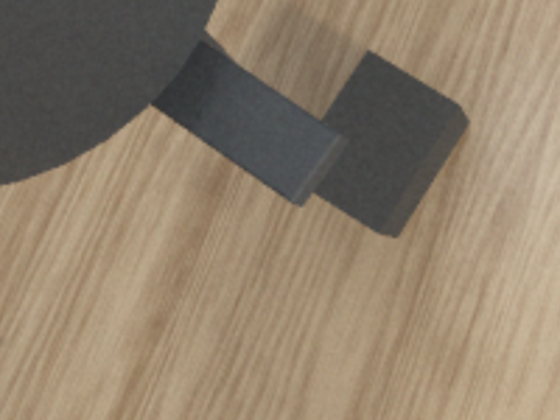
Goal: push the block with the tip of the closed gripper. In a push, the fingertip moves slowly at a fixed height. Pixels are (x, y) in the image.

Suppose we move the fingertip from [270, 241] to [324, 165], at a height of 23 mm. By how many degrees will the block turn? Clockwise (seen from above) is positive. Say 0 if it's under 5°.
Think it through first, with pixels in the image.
In the image, it goes mostly up.
The center of mass is at [383, 147].
The push's line passes left of the center of mass.
Pushing up, left of the center of mass, turns it clockwise.
Answer: 9
